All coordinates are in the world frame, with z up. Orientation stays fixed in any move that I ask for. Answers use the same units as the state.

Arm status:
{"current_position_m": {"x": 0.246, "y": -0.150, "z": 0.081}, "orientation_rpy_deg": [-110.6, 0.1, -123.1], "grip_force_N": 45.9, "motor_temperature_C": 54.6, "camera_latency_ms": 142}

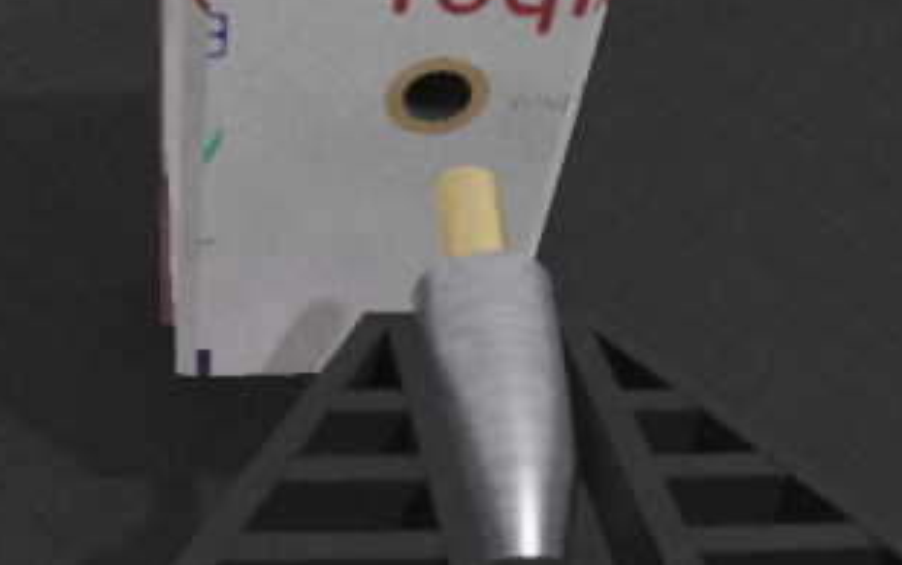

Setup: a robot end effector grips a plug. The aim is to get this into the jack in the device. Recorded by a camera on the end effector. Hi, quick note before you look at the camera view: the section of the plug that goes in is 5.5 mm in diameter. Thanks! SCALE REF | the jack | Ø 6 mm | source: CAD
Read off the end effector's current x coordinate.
0.246
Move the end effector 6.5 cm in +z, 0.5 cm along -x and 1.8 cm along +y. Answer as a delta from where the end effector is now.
{"x": -0.005, "y": 0.018, "z": 0.065}
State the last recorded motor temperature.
54.6 C
